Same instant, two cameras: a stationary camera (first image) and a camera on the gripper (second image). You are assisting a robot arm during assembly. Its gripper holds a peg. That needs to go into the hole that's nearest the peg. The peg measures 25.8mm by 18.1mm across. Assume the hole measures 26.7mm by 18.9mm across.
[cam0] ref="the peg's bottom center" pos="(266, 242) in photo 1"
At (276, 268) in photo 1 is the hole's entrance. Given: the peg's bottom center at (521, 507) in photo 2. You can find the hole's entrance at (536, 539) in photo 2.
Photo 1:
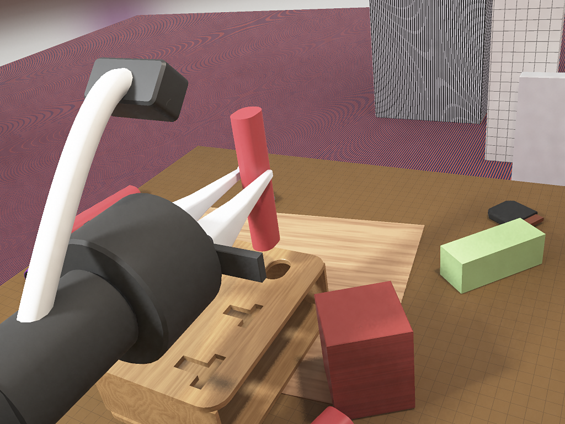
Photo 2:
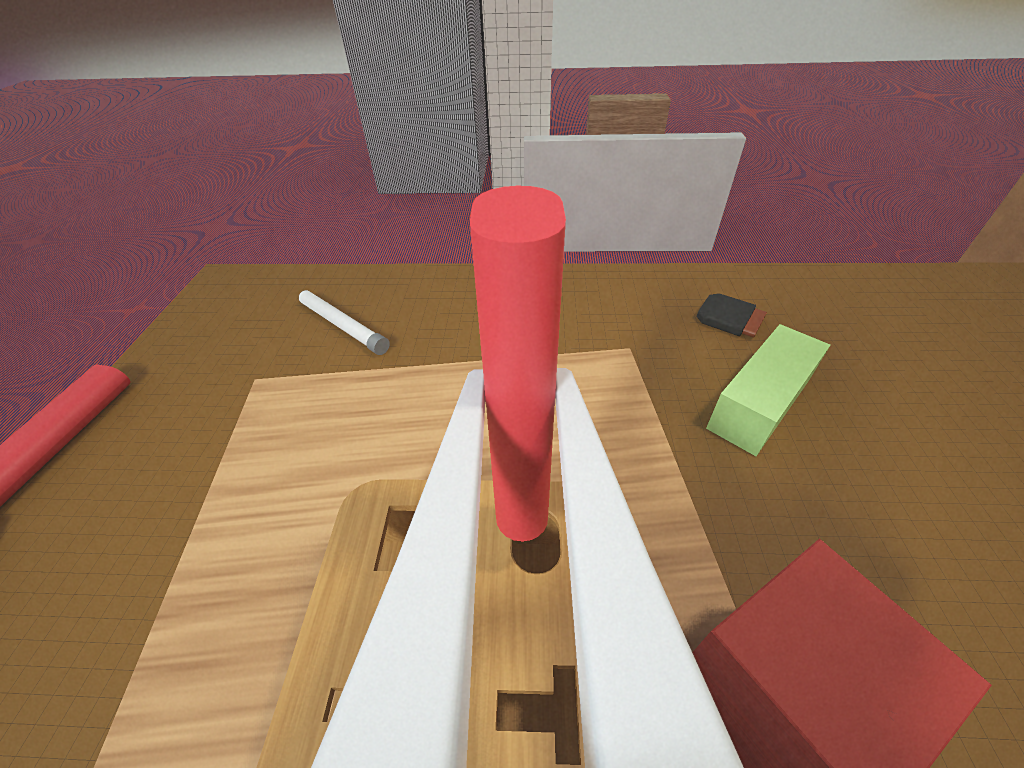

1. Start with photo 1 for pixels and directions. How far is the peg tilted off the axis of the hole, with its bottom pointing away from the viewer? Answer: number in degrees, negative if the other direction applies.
-1

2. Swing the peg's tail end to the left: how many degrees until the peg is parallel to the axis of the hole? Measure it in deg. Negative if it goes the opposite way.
+1

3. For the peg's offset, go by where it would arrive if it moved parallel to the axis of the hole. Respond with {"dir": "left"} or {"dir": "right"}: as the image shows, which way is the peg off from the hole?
{"dir": "left"}

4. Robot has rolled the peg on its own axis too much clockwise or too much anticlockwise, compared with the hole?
anticlockwise

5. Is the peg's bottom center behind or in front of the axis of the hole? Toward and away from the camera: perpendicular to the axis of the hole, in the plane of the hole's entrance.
Behind

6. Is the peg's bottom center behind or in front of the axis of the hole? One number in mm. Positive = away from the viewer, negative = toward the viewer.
+2.9

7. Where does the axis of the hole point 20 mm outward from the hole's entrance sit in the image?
(273, 248)

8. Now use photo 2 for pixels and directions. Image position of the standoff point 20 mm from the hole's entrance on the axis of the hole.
(536, 513)

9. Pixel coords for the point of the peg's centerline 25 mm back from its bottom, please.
(521, 464)

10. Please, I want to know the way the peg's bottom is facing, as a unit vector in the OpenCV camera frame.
[0.02, 0.72, 0.69]

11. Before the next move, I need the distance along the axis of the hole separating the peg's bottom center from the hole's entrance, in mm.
24.7

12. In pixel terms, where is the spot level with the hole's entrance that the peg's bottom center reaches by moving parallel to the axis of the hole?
(522, 539)

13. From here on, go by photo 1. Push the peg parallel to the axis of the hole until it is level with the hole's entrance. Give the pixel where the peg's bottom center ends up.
(271, 267)
